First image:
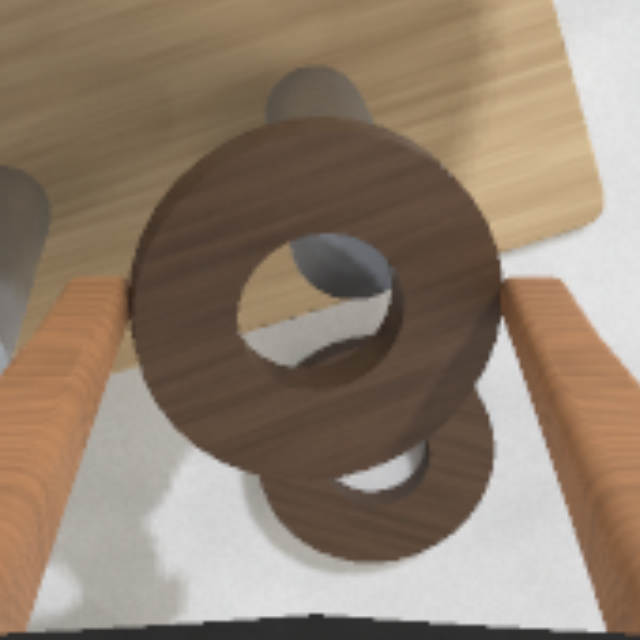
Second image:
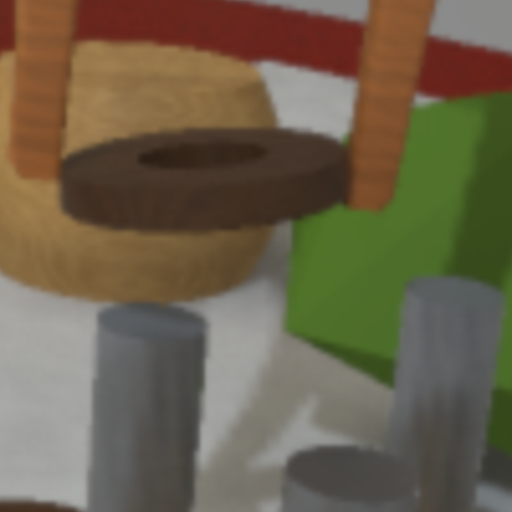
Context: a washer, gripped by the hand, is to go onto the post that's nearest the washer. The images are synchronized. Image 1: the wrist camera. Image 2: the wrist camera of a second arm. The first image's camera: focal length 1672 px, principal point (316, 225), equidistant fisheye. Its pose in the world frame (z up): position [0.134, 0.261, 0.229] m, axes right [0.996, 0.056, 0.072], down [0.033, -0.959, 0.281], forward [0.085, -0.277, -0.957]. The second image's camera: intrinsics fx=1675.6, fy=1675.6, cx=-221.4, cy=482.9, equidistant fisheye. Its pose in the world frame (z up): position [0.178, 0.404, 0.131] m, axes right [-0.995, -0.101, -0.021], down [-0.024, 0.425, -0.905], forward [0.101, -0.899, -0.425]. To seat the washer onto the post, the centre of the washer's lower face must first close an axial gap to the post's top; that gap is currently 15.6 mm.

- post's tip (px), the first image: (355, 237)
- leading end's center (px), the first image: (311, 292)
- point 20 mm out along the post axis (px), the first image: (375, 299)
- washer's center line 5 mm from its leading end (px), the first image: (321, 312)
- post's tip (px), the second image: (152, 320)
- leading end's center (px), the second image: (205, 197)
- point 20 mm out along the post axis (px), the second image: (161, 161)
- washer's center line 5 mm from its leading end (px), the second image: (202, 156)
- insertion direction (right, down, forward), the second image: [0.02, 0.90, 0.43]
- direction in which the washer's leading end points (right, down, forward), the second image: [0.14, 0.92, 0.36]
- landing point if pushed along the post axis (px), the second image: (197, 319)
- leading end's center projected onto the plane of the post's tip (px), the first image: (300, 245)

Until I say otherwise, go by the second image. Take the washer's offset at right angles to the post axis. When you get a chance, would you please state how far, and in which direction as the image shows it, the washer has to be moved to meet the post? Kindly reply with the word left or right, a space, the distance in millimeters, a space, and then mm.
left 5.5 mm

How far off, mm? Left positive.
-5.5 mm

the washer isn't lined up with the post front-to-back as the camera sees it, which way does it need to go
forward, toward the camera

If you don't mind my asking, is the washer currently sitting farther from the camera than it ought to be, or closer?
farther

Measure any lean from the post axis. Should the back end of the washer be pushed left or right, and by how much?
Right, 7°

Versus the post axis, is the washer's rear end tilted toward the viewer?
no

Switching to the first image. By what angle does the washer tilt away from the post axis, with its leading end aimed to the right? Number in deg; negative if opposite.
-6

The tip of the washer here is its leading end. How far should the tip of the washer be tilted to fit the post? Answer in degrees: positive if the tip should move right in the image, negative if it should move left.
+6°
